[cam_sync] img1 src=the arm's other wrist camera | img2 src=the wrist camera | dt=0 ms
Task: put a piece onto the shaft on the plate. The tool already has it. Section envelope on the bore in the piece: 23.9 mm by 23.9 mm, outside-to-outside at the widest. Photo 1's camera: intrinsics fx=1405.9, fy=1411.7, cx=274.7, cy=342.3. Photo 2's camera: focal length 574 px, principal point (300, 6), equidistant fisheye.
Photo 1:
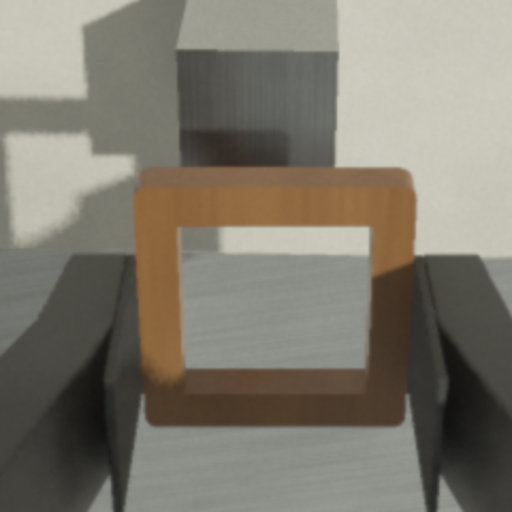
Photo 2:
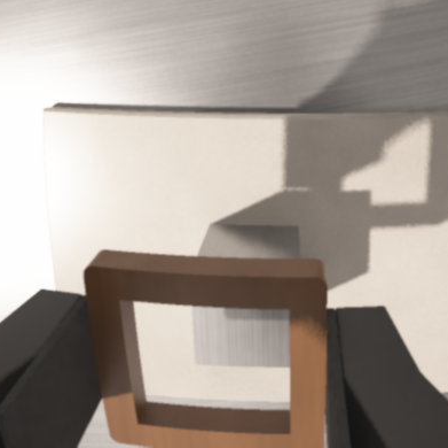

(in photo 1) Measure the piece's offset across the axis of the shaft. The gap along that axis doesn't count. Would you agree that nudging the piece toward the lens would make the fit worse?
No
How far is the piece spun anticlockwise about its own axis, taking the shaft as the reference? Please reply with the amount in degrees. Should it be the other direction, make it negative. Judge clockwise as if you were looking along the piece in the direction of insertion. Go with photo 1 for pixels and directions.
0
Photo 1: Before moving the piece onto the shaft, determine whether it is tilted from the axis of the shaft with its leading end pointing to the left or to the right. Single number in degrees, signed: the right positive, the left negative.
-1
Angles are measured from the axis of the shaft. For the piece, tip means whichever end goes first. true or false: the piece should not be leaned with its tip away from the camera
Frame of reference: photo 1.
true
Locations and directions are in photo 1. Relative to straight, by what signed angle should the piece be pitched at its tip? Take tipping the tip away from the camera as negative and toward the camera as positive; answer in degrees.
+3°
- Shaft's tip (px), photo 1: (257, 125)
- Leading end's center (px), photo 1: (275, 289)
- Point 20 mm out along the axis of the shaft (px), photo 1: (252, 189)
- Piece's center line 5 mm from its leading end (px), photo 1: (275, 308)
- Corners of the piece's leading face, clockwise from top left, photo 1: (136, 166), (413, 166), (401, 401), (149, 401)
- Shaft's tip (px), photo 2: (246, 322)
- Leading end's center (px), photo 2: (213, 351)
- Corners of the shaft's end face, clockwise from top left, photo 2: (189, 272), (302, 274), (301, 367), (195, 364)
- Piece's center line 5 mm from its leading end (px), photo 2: (208, 368)
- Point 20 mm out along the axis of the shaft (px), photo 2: (240, 373)
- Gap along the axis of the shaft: 29 mm
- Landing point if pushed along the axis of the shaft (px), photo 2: (229, 280)
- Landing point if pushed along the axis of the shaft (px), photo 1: (280, 188)
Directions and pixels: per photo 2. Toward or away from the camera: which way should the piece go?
Away from the camera
